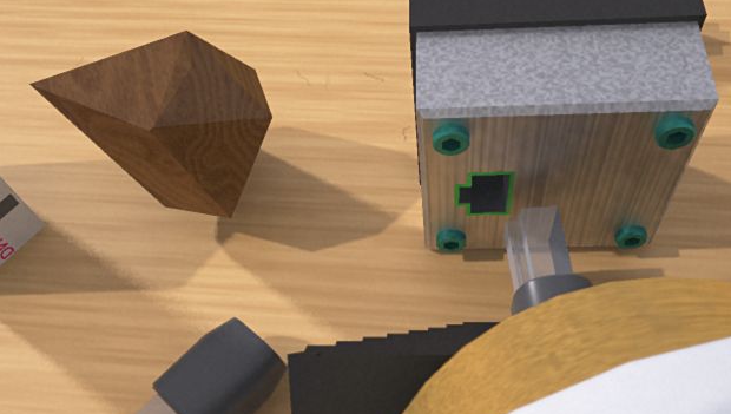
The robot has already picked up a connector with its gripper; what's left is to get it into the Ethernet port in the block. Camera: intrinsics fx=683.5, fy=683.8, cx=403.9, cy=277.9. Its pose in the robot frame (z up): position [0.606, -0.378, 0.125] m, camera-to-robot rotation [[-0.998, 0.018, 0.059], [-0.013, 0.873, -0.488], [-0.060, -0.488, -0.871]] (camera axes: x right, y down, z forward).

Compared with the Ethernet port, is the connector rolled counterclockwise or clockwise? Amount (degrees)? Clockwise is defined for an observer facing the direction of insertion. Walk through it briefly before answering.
Across its tip, its midline runs from (510, 226) to (558, 222)
Matched to the Ethernet port, that would run from (510, 227) to (558, 222)
So it's rolled about 1° clockwise
So: Clockwise, 1°
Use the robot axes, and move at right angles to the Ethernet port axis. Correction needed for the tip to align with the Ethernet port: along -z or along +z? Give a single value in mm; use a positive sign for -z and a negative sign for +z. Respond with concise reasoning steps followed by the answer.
Move right ≈ -7.8 mm, along [-0.99, 0.00, 0.12]
Move farther from the camera ≈ -3.9 mm, along [-0.12, 0.00, -0.99]
z: -7.8 × 0.12 + -3.9 × -0.99 = 2.9 mm
So: -2.9
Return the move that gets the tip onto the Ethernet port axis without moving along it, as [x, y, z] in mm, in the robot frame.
[8.2, 0.0, 3.0]
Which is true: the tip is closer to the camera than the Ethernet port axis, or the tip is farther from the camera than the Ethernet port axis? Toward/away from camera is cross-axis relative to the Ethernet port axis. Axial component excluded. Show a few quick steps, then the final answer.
Tip at (534, 224), Ethernet port at (489, 194)
Gap along the axis ≈ 4.9 mm
Pushed straight in, it lands at (532, 202)
Its miss has a component of 12.3 px farther from the camera
Scale that way ≈ 3.13 px/mm
Offset = 12.3 / 3.13 = 3.9 mm
So: Farther
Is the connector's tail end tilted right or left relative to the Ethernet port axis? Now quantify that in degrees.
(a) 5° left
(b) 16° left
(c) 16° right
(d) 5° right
d
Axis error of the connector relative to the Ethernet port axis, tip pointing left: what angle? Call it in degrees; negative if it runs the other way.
5
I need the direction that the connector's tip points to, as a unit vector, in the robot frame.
[0.10, -1.00, 0.00]
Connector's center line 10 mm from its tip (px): (544, 271)
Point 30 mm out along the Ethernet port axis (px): (498, 343)
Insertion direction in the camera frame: [0.01, -0.87, 0.49]
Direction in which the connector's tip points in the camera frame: [-0.08, -0.87, 0.49]
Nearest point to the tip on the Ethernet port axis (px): (490, 216)
